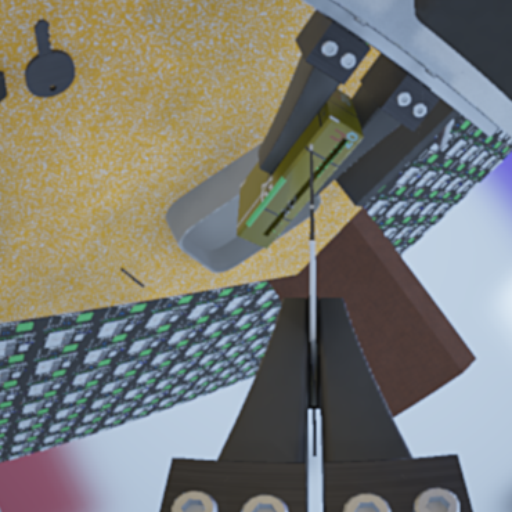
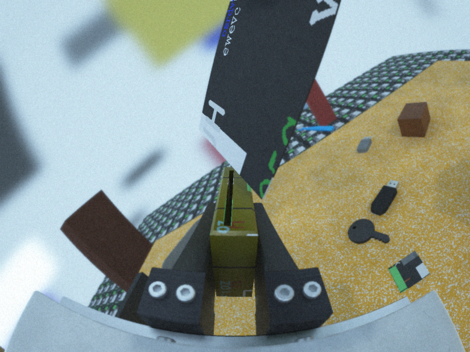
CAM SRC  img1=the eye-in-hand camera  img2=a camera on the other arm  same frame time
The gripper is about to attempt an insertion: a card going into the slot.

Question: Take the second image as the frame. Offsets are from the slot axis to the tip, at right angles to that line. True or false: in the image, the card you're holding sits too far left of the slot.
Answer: True

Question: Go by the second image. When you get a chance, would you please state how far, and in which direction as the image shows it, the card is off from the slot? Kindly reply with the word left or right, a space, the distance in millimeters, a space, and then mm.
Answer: left 2.4 mm

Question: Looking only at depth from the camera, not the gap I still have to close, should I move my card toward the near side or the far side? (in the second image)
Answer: Toward the far side.

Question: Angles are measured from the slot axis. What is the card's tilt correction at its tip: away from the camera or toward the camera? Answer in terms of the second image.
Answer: The tip needs 15° toward the camera.

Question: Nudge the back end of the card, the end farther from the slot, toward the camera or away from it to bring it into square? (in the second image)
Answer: Away from it

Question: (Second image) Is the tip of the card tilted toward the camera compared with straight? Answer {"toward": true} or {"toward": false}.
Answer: {"toward": false}

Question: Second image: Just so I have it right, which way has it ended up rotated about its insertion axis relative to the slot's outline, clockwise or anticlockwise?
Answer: Anticlockwise

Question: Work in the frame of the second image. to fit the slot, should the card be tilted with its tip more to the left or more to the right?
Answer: right

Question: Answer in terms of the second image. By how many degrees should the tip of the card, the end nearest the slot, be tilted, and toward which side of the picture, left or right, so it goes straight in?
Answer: 14° to the right
